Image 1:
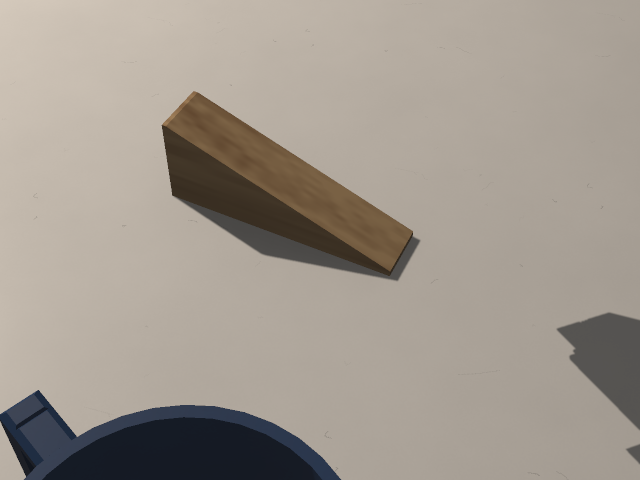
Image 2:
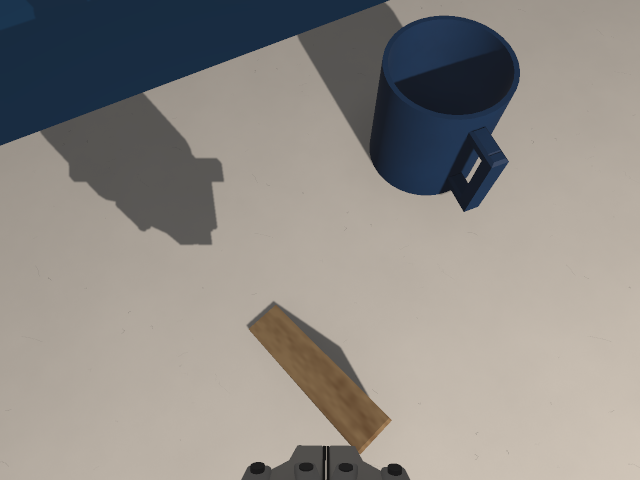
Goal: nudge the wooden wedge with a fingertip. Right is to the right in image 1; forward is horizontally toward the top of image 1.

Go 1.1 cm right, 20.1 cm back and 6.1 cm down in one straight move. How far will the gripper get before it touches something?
About 19.6 cm
